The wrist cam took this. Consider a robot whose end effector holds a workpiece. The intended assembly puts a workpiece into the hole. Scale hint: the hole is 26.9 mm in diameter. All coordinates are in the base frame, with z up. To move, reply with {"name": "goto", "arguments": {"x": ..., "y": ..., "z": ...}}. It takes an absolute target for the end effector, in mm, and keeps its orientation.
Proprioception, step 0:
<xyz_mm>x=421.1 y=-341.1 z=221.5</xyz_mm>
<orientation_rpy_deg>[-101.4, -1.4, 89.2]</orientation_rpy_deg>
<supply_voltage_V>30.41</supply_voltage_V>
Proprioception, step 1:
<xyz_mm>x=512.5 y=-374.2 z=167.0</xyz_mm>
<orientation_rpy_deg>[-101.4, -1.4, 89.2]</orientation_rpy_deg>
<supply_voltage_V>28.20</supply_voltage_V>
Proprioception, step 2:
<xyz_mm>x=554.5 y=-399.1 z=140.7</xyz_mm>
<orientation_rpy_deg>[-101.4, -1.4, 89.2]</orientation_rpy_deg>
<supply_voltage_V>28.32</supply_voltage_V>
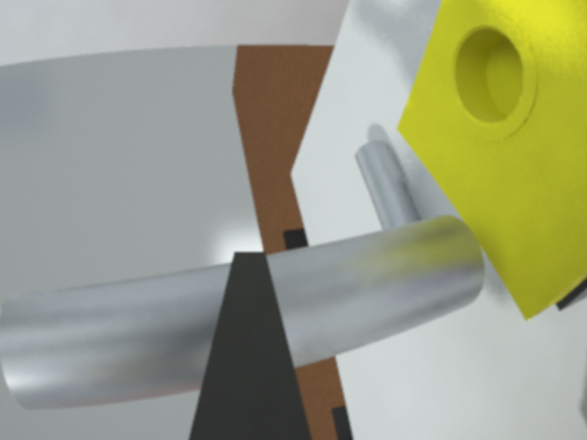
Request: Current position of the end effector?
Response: x=554.5 y=-399.1 z=140.7

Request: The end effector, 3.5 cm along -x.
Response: {"name": "goto", "arguments": {"x": 519.5, "y": -399.1, "z": 140.7}}

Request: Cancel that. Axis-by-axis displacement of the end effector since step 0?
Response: x=133.4 y=-58.0 z=-80.8
